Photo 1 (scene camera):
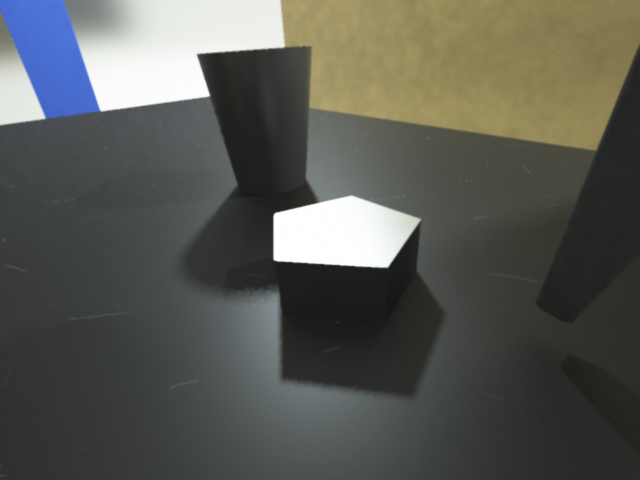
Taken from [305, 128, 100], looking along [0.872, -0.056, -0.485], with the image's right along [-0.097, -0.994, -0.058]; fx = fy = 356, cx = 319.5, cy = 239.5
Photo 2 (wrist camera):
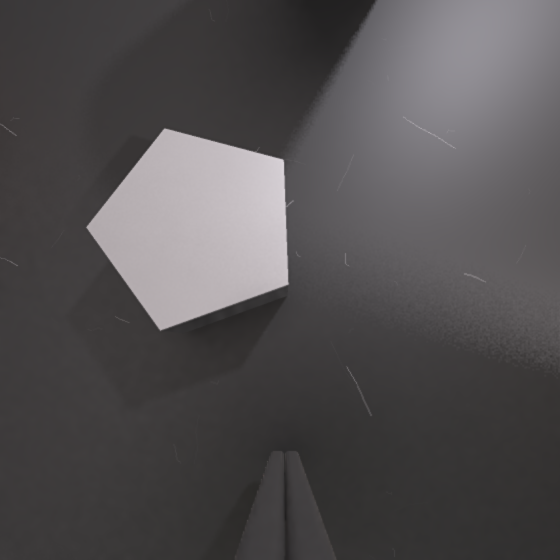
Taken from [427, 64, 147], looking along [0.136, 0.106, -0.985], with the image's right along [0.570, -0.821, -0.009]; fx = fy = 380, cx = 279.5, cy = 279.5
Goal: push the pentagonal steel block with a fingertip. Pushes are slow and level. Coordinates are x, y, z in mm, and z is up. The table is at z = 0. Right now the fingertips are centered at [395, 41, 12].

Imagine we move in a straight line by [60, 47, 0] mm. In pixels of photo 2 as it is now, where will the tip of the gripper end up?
[270, 245]

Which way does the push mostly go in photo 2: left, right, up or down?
up

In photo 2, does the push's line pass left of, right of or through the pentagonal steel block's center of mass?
Right of it

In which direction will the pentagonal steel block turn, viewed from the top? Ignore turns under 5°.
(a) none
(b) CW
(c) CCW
c

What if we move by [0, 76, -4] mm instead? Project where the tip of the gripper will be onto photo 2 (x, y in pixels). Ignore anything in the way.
[113, 336]
